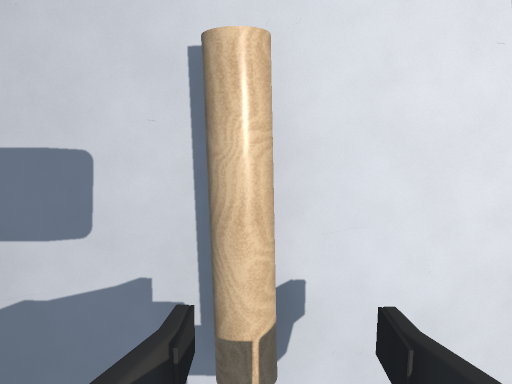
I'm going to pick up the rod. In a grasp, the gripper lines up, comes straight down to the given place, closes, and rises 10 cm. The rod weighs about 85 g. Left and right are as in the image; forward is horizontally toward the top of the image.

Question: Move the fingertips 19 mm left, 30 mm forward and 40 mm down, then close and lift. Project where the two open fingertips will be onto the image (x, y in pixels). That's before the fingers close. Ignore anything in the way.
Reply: (167, 226) and (314, 227)

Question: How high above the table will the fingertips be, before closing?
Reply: 27 mm

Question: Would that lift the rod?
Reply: No

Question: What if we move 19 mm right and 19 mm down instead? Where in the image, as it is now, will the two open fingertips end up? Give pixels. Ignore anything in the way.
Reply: (245, 306) and (407, 308)
